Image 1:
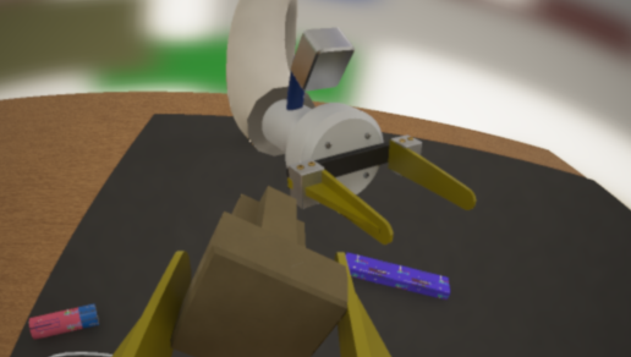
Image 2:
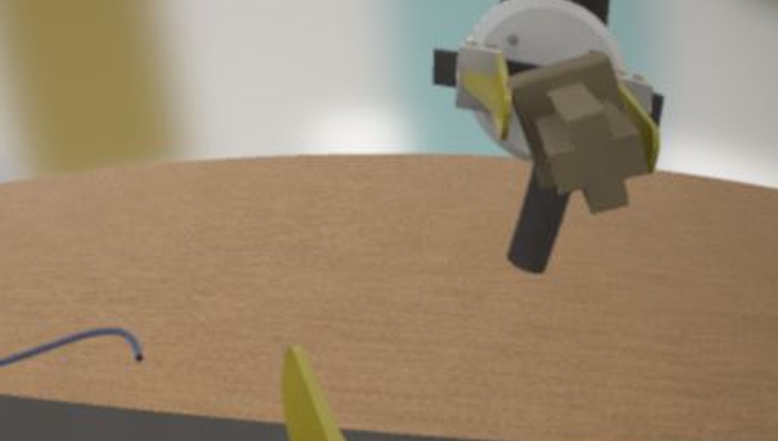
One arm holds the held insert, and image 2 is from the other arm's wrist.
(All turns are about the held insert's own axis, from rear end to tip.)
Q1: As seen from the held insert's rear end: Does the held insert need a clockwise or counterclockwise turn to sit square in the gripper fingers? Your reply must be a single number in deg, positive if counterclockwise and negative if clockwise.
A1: 27.0
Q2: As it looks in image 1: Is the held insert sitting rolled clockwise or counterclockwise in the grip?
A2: Clockwise
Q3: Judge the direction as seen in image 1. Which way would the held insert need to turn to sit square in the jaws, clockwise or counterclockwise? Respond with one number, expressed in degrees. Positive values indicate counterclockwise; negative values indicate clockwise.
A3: 27.0
